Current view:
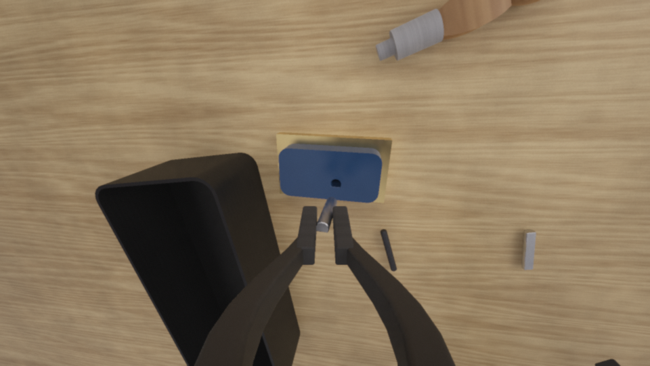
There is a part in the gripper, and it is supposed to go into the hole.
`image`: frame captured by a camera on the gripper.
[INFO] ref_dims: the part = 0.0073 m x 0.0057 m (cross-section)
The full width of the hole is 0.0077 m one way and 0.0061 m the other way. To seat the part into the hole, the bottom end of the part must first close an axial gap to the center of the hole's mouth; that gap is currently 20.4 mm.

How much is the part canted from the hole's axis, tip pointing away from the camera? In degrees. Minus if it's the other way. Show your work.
Tip at (331, 201)
30 mm back along its center line: (324, 222)
If it were straight, that would be at (324, 226)
The difference has a component of 3.6 px towards the camera
At about 1.55 px/mm, that's 3.6 / 1.55 = 2.3 mm
Its tail end leans asin(2.3 / 30) = 4° that way, so its tip points away from the camera
Answer: +4
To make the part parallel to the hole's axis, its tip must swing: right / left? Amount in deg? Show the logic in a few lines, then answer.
Tip at (331, 201)
30 mm back along its center line: (324, 222)
If it were straight, that would be at (324, 226)
The difference has a component of 1.3 px left
At about 1.84 px/mm, that's 1.3 / 1.84 = 0.7 mm
Its tail end leans asin(0.7 / 30) = 1° that way, so its tip points right
Answer: 1 deg left
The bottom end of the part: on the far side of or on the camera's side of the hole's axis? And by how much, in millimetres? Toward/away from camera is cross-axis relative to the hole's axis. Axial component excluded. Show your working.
Tip at (331, 201), hole at (335, 184)
Gap along the axis ≈ 20.4 mm
Pushed straight in, it lands at (335, 189)
Its miss has a component of 5.1 px away from the camera
Scale that way ≈ 1.23 px/mm
Offset = 5.1 / 1.23 = 4.1 mm
Answer: 4.1 mm to the far side
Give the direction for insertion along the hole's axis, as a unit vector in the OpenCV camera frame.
[0.16, -0.38, 0.91]
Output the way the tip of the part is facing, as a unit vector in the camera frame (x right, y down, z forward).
[0.16, -0.30, 0.94]
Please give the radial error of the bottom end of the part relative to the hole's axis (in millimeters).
4.2
